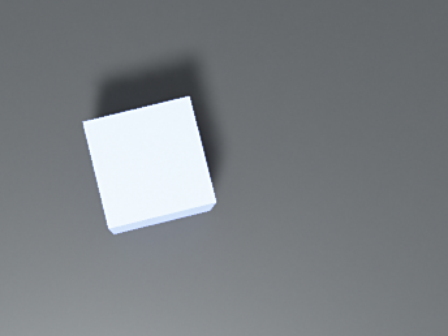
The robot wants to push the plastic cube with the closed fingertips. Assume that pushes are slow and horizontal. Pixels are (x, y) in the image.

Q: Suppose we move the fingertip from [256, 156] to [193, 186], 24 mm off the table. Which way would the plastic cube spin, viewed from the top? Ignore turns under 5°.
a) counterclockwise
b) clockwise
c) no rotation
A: b
